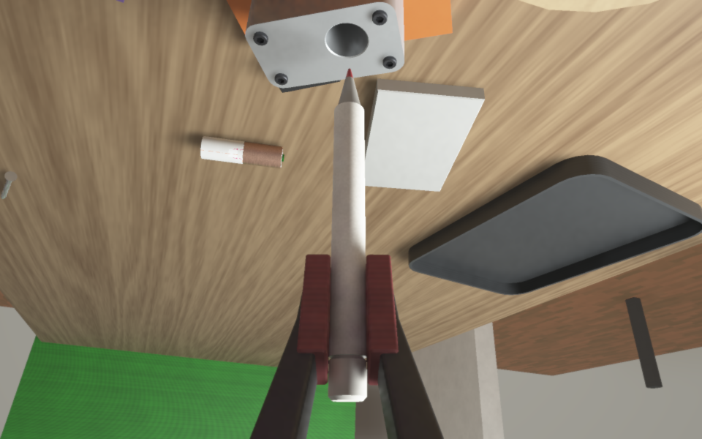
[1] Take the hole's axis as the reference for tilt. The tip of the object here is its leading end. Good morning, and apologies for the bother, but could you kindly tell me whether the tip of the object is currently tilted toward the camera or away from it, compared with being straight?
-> Toward
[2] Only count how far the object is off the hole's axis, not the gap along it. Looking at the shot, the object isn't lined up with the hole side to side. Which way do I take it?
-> Left
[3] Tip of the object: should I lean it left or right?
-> Right.
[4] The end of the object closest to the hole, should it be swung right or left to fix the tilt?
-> It should be swung right.
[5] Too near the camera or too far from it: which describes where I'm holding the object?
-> Too far from it.
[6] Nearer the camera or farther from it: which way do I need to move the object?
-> Nearer the camera.
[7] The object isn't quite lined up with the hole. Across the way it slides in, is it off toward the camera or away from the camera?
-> away
